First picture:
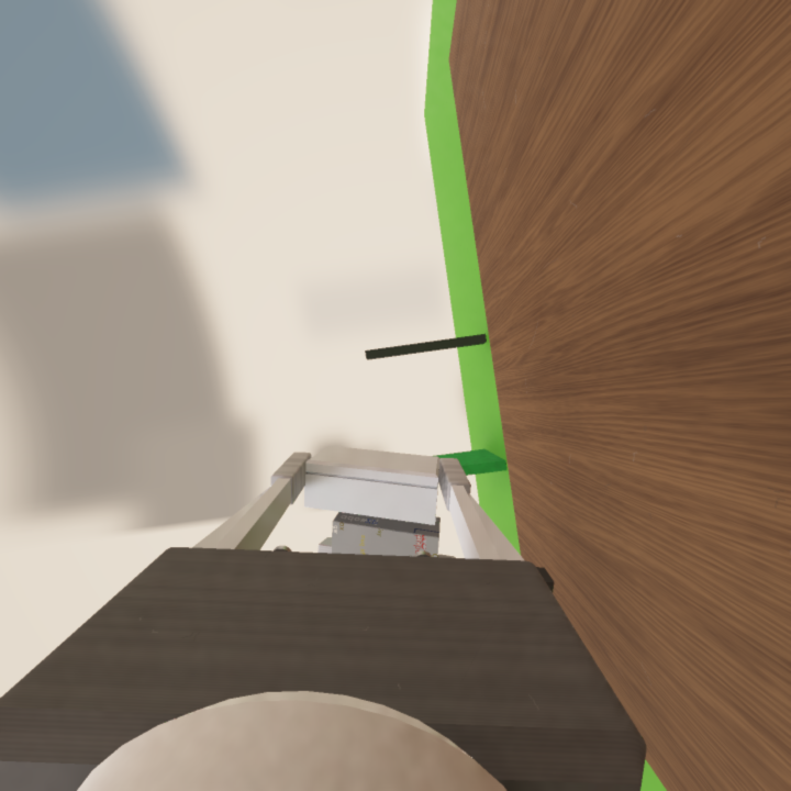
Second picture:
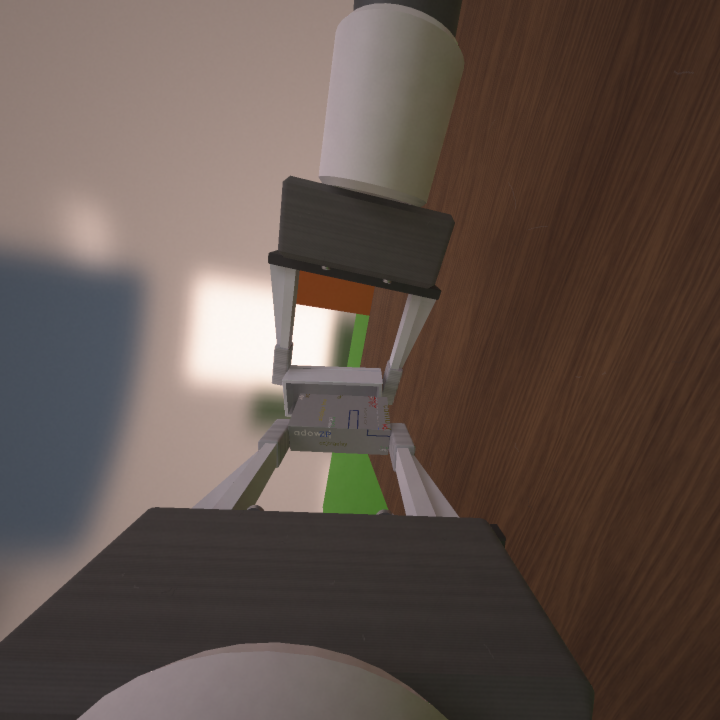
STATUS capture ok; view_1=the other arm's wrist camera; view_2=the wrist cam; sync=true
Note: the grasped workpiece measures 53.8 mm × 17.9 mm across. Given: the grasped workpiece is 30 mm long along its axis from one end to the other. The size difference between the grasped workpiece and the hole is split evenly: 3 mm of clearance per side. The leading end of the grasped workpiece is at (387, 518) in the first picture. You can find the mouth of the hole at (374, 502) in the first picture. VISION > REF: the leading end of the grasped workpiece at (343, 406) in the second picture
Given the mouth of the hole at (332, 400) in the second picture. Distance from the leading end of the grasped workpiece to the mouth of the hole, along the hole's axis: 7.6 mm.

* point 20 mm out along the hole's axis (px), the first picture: (372, 538)
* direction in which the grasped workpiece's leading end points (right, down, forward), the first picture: [0.05, -0.98, -0.18]
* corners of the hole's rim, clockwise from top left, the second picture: (285, 383), (379, 386), (376, 417), (288, 414)
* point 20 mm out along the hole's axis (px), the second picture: (329, 418)
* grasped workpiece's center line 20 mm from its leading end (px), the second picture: (340, 428)
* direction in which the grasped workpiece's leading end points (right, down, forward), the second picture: [0.02, -0.45, 0.89]
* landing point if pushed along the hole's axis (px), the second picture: (344, 400)
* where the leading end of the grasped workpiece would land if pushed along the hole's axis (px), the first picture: (388, 505)
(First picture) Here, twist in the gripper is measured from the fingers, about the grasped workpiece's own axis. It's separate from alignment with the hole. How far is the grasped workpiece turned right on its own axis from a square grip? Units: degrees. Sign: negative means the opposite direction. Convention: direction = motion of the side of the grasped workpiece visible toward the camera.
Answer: 0
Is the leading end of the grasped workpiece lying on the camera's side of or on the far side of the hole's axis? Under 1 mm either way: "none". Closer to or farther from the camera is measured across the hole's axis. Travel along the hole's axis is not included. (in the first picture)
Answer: camera's side
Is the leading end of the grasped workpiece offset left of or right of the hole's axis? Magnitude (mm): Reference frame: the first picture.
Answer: 7.4 mm right
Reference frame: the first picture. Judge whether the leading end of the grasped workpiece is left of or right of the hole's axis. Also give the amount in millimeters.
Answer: 7.4 mm right
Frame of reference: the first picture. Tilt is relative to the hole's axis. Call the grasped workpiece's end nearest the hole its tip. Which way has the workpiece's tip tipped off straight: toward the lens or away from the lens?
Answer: Toward the lens, by 3°.
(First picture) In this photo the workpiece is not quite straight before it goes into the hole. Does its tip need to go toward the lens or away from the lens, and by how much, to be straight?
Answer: Away from the lens, 3°
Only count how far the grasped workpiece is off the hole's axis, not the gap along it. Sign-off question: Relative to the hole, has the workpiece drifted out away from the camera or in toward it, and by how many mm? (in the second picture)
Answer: In toward the camera, 1.5 mm
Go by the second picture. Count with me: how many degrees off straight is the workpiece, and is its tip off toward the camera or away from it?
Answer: 3 degrees, toward the camera.
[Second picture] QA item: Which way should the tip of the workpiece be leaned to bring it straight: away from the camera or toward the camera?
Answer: The tip should be leaned 3° away from the camera.
